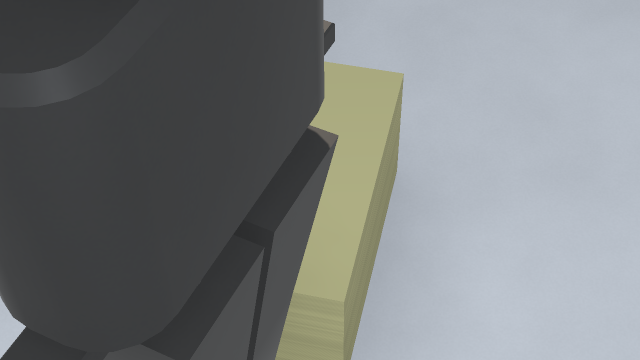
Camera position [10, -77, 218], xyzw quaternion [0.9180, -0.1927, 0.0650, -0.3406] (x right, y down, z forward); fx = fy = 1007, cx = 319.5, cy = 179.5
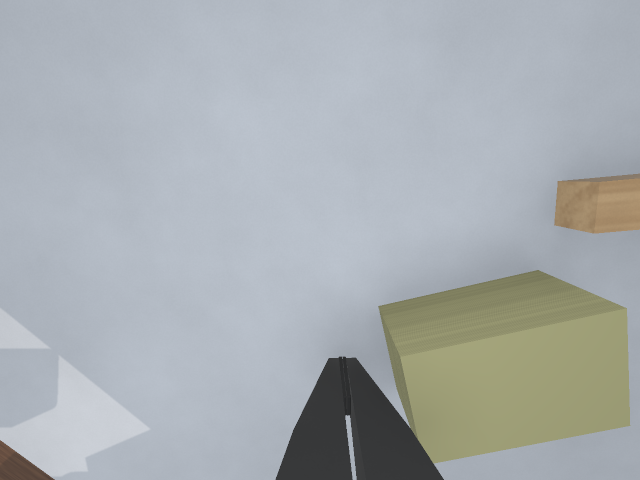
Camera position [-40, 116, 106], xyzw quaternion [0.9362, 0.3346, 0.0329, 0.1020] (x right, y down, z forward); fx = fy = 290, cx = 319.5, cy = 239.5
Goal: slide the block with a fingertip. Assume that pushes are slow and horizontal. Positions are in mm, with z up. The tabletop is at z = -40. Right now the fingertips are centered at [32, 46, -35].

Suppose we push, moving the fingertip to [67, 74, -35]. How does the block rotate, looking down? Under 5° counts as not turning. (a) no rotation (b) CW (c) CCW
c

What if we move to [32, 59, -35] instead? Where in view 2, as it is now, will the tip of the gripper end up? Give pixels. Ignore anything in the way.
[357, 348]
